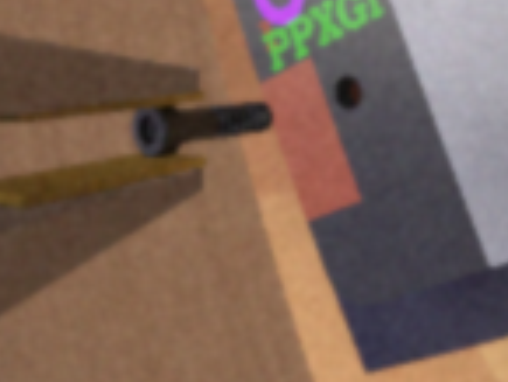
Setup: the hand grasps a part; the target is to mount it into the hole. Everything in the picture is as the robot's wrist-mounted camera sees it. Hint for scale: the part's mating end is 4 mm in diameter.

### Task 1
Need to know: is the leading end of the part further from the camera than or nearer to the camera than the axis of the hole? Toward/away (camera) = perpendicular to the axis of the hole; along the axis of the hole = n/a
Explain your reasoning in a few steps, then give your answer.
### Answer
Tip at [262, 116], hole at [348, 92]
Gap along the axis ≈ 20.5 mm
Pushed straight in, it lands at [356, 104]
Its miss has a component of 6.6 px nearer to the camera
Scale that way ≈ 5.64 px/mm
Offset = 6.6 / 5.64 = 1.2 mm
So: Nearer
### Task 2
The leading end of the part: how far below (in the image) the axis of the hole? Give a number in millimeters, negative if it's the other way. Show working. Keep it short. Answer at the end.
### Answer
Tip at [262, 116], hole at [348, 92]
Gap along the axis ≈ 20.5 mm
Pushed straight in, it lands at [356, 104]
Its miss has a component of 12.9 px toward the bottom of the picture
Scale that way ≈ 6.95 px/mm
Offset = 12.9 / 6.95 = 1.9 mm
So: 1.9
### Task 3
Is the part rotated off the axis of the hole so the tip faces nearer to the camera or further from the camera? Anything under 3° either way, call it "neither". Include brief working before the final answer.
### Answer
If it were straight, the part would be seen about 41° from end-on
It's seen about 42° from end-on
Its rear end leans 42 - 41 = 1° further from the camera, so its tip points nearer to the camera
So: neither
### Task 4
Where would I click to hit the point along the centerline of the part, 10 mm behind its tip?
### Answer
[206, 123]
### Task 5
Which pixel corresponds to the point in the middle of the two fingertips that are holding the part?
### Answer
[172, 127]
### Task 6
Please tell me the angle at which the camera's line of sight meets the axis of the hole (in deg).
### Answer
36
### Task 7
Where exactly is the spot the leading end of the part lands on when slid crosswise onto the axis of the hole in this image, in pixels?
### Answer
[253, 102]
